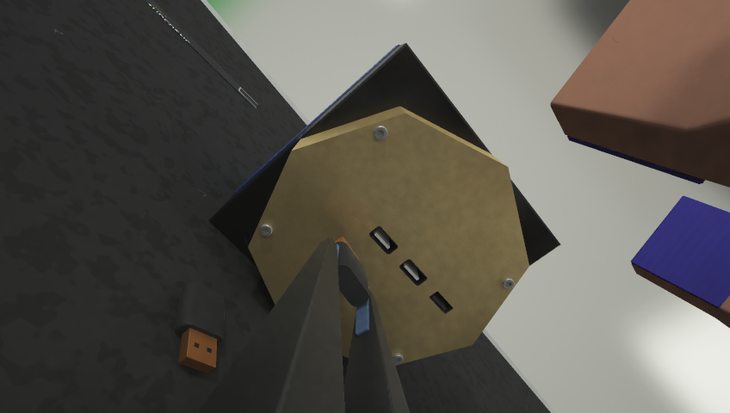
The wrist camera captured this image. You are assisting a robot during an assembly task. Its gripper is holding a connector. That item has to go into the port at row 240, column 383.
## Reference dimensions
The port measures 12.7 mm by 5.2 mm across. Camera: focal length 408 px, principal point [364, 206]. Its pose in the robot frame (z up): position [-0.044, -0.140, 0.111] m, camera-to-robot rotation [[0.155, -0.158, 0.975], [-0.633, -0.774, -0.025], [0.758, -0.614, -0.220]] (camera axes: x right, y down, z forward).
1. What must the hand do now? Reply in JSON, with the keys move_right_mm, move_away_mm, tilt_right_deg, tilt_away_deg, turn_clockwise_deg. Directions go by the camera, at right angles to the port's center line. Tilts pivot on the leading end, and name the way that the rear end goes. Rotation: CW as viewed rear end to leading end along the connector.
{"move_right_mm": 16.2, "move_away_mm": 1.4, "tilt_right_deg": -5, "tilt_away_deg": 4, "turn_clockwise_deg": -8}
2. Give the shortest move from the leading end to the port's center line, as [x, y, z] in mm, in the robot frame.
[2.8, -11.2, 11.4]
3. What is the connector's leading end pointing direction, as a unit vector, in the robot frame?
[0.97, 0.24, -0.11]
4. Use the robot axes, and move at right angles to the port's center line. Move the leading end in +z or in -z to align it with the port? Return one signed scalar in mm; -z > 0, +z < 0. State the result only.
-11
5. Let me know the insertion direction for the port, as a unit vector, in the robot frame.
[0.97, 0.24, 0.00]
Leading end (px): [346, 250]
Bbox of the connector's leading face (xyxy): [333, 236, 358, 263]
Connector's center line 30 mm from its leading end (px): [349, 282]
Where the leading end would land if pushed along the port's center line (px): [347, 237]
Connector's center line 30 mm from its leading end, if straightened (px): [342, 287]
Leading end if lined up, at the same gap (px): [385, 252]
